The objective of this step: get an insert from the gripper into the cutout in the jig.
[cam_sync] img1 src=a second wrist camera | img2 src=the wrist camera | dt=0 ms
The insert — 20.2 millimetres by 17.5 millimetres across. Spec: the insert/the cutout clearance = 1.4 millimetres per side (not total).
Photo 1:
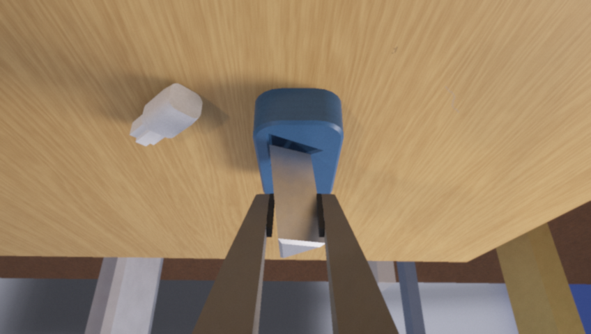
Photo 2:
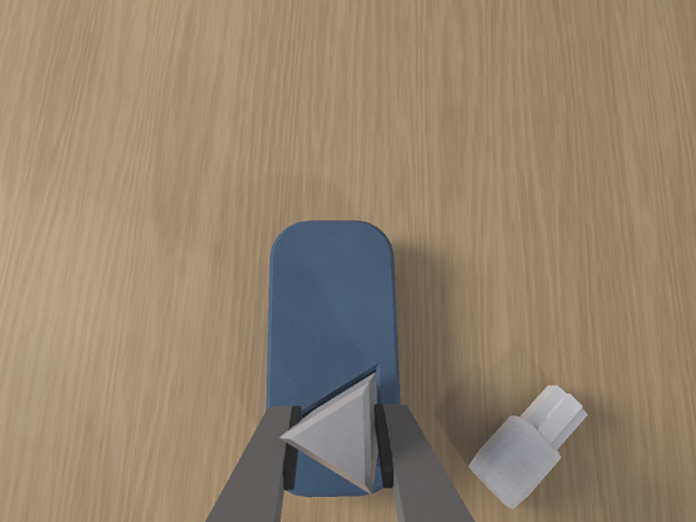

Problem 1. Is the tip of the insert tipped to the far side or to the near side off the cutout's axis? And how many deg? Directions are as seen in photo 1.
far side, 5 degrees
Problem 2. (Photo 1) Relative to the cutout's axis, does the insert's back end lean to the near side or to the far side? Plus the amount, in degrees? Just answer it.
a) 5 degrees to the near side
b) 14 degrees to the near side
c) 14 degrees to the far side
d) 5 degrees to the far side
a
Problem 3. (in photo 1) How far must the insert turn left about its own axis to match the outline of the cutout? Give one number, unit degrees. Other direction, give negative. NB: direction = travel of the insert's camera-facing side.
0
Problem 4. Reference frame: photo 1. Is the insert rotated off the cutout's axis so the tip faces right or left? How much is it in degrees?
left, 6 degrees
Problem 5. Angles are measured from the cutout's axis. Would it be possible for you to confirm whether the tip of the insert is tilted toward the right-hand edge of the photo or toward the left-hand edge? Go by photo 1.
It is tilted toward the left-hand edge.
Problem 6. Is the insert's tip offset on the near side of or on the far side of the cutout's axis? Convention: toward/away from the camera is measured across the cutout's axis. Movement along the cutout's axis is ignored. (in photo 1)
far side
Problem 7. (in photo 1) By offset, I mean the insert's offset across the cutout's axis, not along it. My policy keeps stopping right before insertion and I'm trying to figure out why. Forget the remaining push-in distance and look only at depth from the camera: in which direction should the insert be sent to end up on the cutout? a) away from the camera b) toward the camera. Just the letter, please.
b
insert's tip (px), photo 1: (283, 154)
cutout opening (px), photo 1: (286, 150)
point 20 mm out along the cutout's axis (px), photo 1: (285, 192)
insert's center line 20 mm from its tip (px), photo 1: (288, 194)
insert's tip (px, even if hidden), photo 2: (356, 409)
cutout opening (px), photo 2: (351, 415)
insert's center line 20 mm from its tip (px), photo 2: (349, 420)
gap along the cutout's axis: 1.2 mm
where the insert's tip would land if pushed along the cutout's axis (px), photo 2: (355, 409)
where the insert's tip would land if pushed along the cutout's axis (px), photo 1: (283, 152)
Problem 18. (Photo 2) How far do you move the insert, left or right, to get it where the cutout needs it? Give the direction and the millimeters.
1.1 mm left
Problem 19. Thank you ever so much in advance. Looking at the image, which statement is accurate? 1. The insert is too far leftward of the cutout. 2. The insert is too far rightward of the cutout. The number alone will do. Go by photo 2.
2
